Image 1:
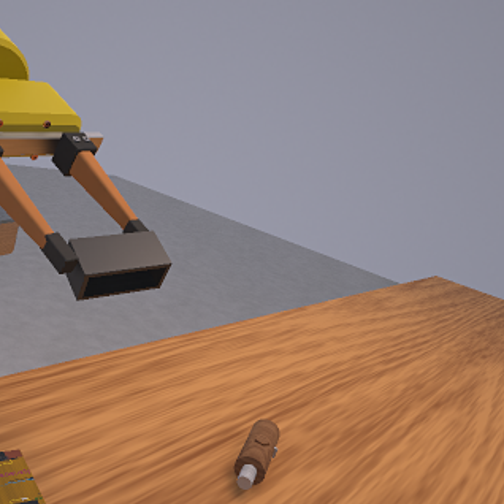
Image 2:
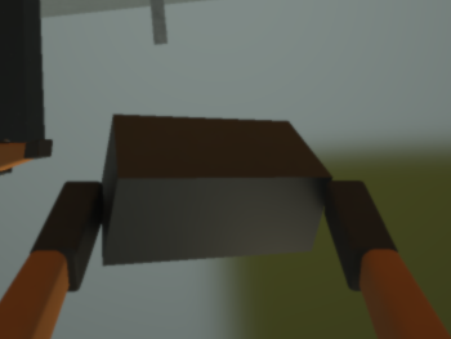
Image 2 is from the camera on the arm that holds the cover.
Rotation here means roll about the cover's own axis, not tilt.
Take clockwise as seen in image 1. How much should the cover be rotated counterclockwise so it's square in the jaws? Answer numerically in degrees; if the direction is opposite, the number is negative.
-12
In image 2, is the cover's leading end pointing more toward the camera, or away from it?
away
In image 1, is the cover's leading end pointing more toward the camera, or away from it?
toward
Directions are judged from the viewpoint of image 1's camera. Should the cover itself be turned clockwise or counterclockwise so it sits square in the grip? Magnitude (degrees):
clockwise, 12°
